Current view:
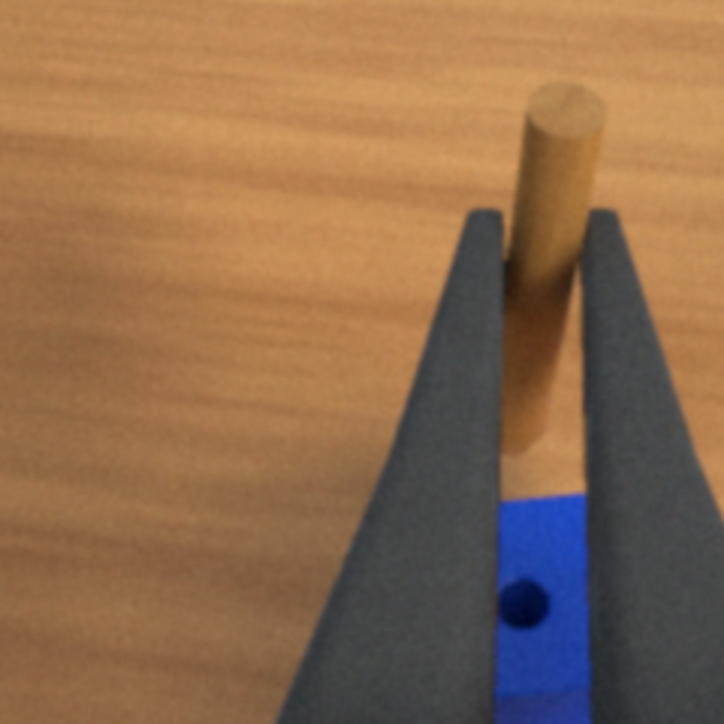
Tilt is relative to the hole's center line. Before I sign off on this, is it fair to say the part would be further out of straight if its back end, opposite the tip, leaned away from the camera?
No
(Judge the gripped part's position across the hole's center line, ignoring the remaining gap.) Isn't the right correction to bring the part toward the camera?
No
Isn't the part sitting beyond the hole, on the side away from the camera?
No
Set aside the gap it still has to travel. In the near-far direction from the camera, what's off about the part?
It's too near the camera.
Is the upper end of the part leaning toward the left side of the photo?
No
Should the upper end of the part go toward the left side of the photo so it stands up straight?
Yes
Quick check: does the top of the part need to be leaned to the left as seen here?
Yes.
